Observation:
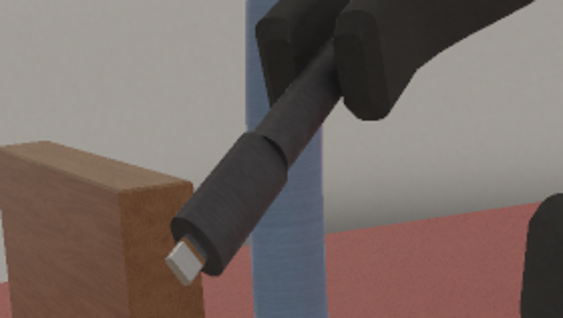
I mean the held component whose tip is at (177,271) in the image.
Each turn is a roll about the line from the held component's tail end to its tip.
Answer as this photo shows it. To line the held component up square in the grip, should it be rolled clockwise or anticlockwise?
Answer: Clockwise
